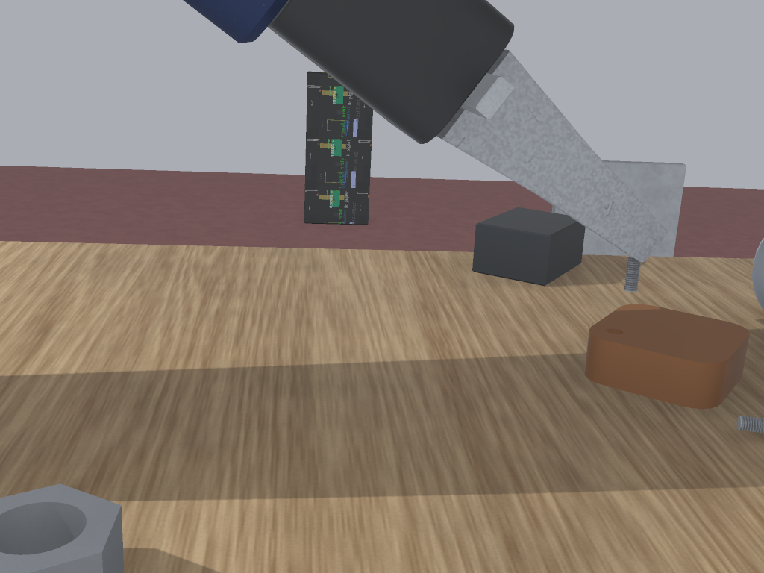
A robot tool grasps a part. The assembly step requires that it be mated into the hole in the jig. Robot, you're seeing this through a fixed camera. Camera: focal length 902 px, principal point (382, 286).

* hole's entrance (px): (615, 331)
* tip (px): (630, 290)
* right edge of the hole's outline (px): (623, 332)
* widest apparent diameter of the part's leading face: 14 px
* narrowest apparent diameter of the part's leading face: 2 px
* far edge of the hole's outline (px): (615, 328)
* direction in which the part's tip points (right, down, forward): [-0.07, 0.98, 0.19]
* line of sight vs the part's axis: 80 degrees
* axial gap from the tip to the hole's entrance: 16 mm
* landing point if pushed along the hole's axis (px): (625, 331)
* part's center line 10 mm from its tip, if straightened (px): (633, 264)
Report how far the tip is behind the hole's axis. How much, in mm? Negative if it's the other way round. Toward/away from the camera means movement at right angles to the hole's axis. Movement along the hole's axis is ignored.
1
